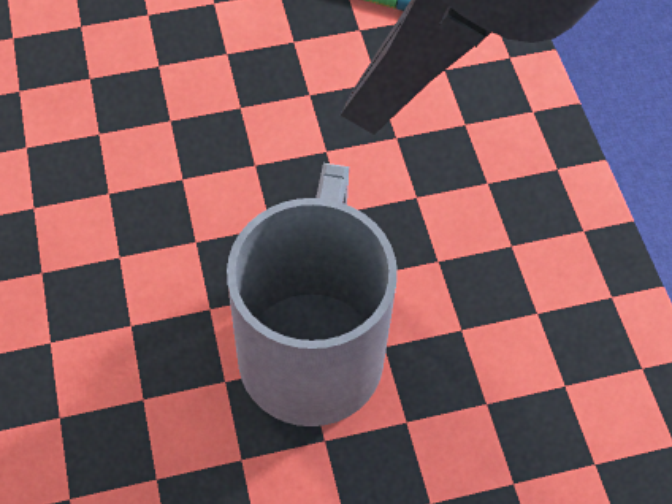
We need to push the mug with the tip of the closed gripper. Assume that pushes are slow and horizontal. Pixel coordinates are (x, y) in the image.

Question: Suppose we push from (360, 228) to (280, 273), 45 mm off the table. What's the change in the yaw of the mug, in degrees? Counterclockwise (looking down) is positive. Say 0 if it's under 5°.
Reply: 21
